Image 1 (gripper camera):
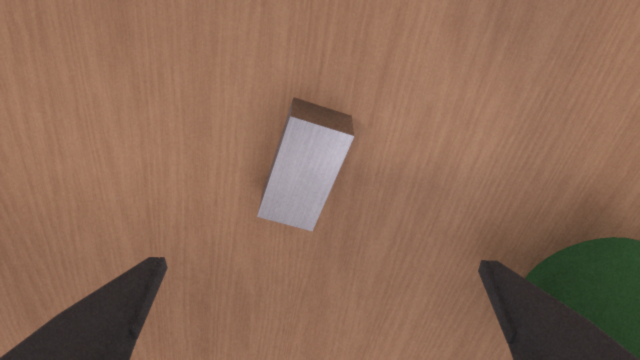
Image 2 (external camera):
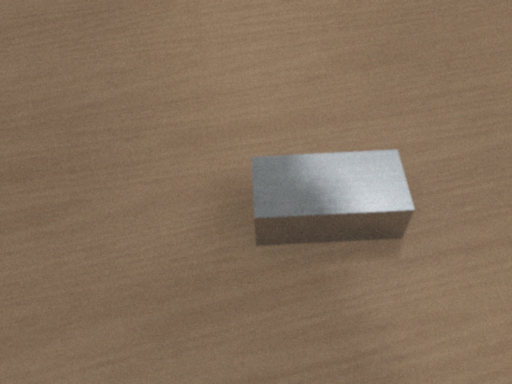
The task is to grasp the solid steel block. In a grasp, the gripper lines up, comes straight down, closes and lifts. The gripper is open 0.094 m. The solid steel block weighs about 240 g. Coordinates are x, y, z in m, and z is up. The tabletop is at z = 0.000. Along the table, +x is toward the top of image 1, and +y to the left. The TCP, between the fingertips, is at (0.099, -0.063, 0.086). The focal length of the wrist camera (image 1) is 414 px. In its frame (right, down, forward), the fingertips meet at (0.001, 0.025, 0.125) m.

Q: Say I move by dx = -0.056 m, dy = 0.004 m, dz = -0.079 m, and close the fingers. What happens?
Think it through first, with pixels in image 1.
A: Open fingertips: (228, 229) and (403, 230)
Their height above the table: 0.007 m
Way in: clear.
Between the pads: nothing. They close 0.008 m to the side of it.
Answer: The fingers miss it, and close on air.

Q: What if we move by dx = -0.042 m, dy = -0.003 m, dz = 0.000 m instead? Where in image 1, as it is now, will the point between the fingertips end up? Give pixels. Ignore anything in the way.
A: (331, 346)

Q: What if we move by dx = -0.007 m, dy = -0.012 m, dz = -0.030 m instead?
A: (354, 217)
